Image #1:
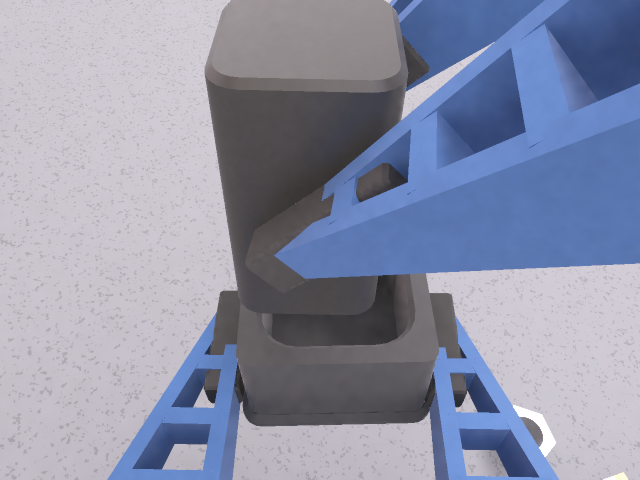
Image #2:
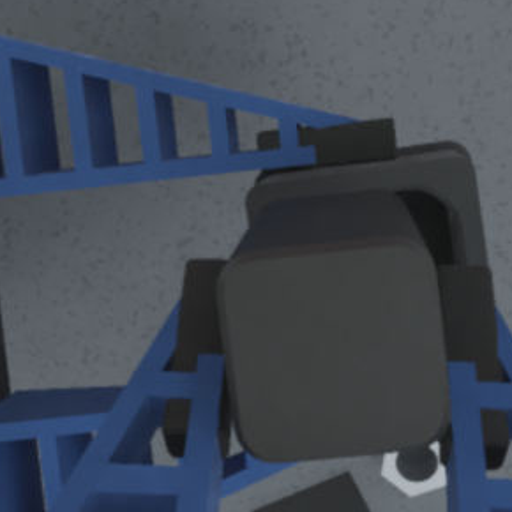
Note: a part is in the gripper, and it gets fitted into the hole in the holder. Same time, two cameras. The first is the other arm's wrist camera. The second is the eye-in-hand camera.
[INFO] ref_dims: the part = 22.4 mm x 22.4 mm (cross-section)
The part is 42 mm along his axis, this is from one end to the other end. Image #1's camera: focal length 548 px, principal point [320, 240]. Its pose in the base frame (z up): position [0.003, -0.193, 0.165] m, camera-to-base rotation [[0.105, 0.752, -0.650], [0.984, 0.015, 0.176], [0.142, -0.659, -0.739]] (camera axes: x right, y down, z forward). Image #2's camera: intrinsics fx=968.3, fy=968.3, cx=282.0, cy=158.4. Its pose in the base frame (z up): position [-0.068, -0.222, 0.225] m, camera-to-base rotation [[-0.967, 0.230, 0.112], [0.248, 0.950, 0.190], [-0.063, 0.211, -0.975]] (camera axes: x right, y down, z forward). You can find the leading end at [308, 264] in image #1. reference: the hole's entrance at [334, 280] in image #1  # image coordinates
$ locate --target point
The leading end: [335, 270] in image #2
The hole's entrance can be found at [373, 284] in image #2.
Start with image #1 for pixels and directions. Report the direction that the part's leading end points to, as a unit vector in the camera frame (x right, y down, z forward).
[-0.02, 0.68, 0.73]

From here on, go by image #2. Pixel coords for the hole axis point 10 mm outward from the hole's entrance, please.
[372, 297]

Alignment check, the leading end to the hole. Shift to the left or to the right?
Right

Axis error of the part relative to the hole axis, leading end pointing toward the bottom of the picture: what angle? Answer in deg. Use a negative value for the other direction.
-2

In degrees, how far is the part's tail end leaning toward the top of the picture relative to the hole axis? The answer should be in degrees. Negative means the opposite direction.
-2

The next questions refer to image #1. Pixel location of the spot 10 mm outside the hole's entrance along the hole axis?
[334, 247]

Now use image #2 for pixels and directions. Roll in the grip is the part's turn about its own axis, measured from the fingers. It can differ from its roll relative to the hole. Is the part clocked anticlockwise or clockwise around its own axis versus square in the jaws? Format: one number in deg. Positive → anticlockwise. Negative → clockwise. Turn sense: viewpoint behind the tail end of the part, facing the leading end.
8

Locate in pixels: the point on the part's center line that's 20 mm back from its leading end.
[334, 302]

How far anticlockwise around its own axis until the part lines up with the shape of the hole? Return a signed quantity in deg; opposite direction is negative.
2

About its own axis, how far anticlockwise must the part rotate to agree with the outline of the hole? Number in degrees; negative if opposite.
2

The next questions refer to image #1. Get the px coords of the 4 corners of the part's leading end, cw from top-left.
[254, 220], [365, 223], [370, 314], [242, 311]

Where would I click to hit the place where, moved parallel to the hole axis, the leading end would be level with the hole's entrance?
[310, 300]

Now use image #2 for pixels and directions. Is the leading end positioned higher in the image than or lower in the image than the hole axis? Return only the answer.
Higher

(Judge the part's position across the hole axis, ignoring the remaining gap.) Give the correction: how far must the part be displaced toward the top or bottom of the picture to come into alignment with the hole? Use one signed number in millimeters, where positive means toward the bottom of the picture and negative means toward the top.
+4.0 mm

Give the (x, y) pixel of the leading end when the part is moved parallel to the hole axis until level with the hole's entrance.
[339, 258]

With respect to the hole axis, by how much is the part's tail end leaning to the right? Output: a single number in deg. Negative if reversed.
2

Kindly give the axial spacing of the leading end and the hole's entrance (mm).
11.2

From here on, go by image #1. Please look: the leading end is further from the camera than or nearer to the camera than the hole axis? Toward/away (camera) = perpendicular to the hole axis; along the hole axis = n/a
Nearer

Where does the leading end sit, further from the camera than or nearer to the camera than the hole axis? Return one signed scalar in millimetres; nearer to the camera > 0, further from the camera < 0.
4.6

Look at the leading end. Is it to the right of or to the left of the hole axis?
Left

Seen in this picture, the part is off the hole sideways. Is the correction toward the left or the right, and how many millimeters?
Toward the right, 4.8 mm
